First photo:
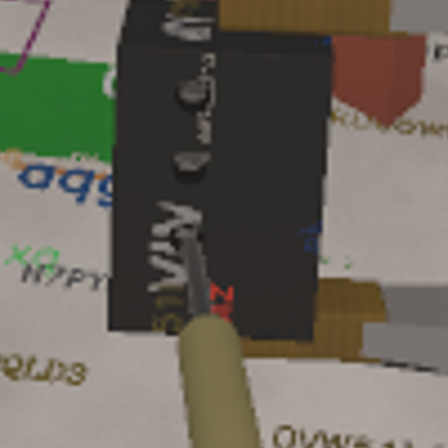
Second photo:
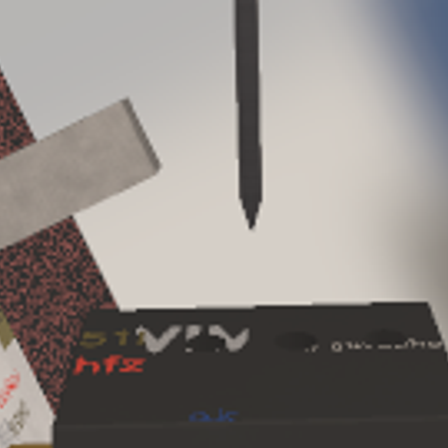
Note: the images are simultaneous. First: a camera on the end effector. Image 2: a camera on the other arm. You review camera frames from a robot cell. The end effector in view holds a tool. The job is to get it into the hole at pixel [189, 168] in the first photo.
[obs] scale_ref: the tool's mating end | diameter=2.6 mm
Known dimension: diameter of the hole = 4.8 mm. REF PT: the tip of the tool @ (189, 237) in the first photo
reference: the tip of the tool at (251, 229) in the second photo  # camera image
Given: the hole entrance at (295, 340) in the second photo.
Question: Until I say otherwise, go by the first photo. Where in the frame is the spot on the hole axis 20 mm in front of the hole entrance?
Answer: (185, 221)
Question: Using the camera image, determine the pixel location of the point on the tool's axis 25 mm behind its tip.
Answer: (203, 317)
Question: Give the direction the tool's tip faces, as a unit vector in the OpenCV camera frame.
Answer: [-0.09, -0.31, 0.95]
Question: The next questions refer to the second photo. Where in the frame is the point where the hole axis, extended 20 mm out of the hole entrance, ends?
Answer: (291, 173)
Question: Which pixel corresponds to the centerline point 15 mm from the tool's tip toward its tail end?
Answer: (248, 102)
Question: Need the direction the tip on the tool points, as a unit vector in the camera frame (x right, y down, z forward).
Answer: [0.03, 0.93, 0.35]
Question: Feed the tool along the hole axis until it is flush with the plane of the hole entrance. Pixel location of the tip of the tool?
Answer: (255, 343)
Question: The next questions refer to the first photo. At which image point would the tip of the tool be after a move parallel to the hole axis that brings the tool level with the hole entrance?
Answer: (192, 199)
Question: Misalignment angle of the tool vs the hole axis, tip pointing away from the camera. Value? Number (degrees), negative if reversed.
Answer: 1
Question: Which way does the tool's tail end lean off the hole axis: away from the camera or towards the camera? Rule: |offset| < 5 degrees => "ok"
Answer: ok
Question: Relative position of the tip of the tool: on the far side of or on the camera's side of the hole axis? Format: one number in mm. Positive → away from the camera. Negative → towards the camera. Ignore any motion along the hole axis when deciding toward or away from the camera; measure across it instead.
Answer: 4.5
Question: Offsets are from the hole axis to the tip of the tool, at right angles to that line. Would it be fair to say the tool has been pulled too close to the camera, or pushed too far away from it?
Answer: pushed
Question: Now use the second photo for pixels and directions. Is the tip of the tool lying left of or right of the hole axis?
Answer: Left
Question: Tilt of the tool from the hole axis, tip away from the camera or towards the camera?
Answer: Away
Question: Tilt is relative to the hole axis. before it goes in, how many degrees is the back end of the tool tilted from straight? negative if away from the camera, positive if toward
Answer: +5°
